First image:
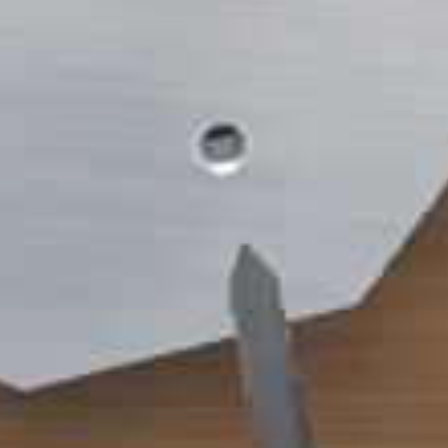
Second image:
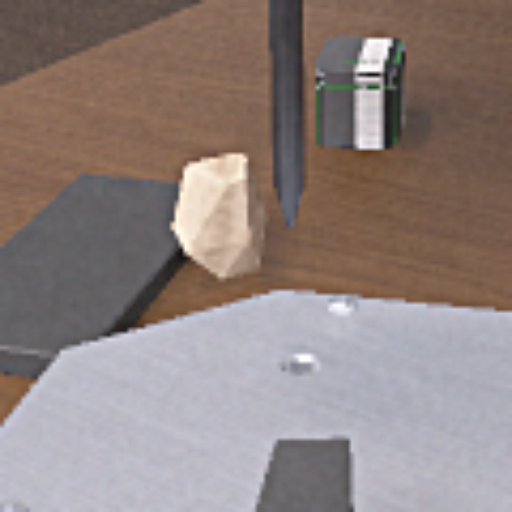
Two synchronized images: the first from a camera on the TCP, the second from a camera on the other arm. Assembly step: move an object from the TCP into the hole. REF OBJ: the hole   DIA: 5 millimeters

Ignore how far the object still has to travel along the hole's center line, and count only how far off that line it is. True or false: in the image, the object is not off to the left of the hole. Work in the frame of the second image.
False

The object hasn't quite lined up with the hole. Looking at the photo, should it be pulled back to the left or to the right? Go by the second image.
It should be pulled back to the right.

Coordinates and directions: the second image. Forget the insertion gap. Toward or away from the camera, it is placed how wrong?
Too much toward the camera

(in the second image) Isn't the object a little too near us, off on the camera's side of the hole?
Yes
